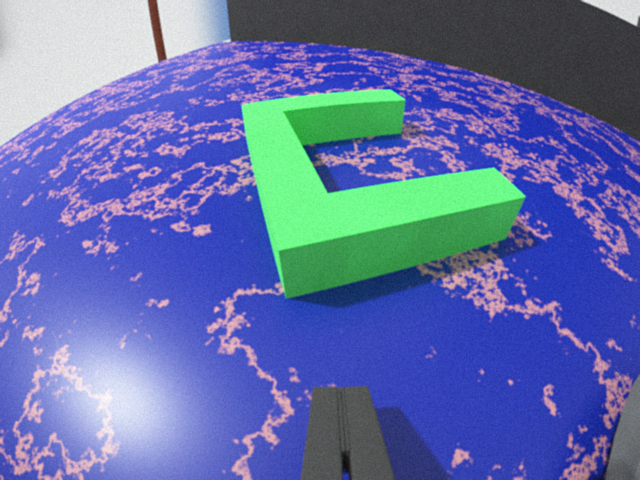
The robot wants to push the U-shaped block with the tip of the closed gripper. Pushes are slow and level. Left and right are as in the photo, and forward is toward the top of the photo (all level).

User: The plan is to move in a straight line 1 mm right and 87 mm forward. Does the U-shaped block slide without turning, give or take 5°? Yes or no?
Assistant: Yes
